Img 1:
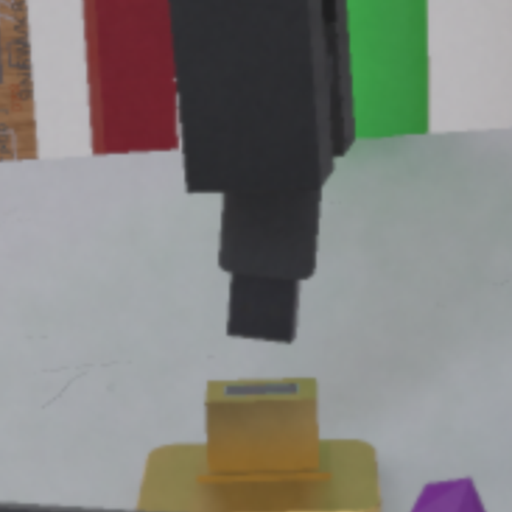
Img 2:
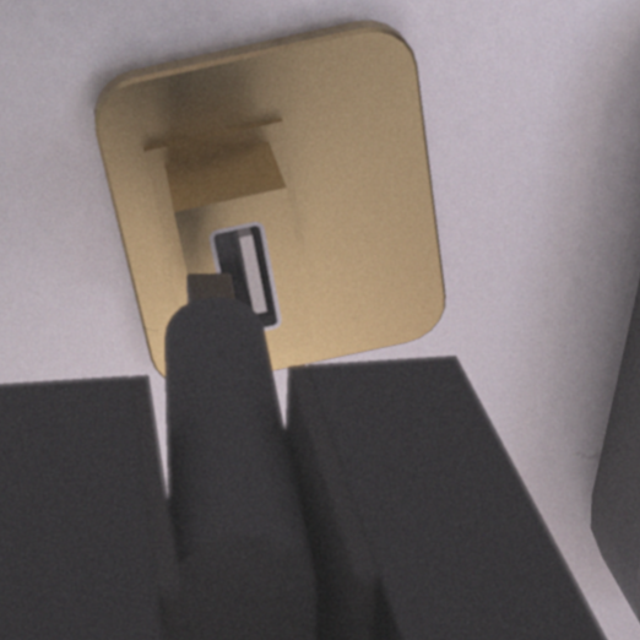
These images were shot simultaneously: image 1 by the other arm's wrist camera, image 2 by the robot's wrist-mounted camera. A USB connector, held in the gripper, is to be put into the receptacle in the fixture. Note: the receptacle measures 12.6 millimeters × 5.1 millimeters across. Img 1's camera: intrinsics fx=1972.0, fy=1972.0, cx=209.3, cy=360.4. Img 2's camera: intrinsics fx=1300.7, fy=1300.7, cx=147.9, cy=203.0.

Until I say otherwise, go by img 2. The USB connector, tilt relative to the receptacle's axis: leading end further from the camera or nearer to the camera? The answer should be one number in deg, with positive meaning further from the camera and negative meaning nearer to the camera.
6

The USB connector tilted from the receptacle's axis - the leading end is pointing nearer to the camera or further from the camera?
further

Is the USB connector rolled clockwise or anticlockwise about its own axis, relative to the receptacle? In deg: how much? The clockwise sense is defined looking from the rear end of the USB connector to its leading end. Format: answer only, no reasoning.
11° clockwise

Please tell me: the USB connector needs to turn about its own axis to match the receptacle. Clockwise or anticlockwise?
anticlockwise

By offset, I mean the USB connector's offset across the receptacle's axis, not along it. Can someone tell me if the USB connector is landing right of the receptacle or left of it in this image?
It's landing left of it.

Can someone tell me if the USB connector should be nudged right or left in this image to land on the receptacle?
It should be nudged right.

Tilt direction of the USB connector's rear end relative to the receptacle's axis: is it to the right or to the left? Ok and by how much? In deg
2° left

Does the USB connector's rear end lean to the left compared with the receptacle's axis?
yes
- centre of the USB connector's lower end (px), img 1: (261, 337)
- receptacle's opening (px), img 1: (261, 389)
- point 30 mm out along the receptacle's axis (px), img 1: (254, 224)
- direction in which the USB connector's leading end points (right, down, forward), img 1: [-0.07, 0.96, 0.26]
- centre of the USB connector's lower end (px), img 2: (208, 326)
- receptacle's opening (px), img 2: (246, 280)
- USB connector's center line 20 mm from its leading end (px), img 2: (219, 421)
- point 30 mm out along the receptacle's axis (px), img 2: (291, 442)
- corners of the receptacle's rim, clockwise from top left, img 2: (212, 234), (259, 224), (278, 324), (233, 334)
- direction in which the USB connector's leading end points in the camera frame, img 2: [0.00, -0.33, 0.94]
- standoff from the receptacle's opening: 8.2 mm
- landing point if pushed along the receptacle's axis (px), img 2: (201, 288)
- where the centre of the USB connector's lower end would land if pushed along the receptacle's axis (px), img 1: (263, 380)

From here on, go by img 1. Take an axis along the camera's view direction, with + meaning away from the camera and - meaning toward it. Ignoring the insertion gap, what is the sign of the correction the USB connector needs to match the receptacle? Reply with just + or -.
-

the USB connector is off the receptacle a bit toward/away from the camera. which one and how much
away, 5.0 mm

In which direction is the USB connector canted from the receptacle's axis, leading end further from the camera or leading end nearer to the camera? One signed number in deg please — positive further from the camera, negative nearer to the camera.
-2

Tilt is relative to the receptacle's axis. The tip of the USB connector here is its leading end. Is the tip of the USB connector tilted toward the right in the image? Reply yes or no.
no
